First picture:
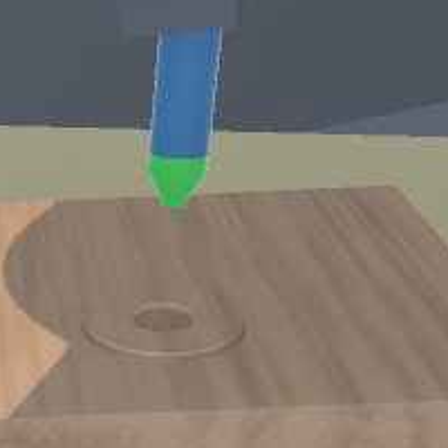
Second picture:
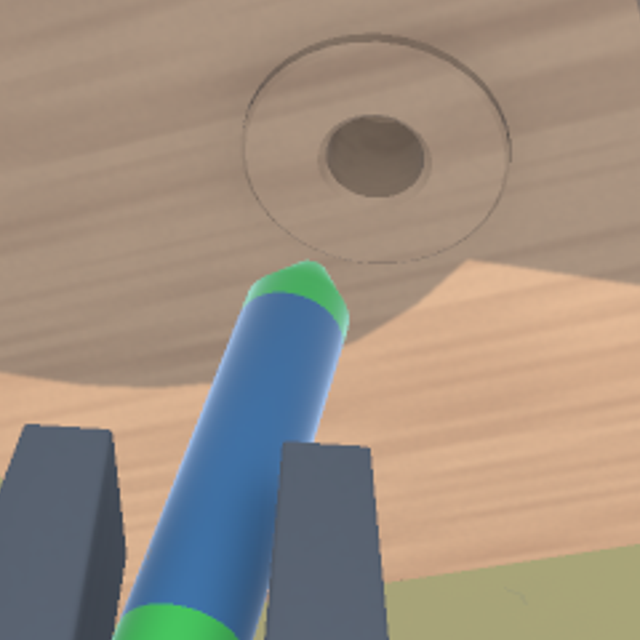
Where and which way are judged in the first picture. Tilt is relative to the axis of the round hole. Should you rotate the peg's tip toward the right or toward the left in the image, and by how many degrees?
Toward the right, 3°

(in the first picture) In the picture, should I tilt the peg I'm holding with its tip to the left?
No

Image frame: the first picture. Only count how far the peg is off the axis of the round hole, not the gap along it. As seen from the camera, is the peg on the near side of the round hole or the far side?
far

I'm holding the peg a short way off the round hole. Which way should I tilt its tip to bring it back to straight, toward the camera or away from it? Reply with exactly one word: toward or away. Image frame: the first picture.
away
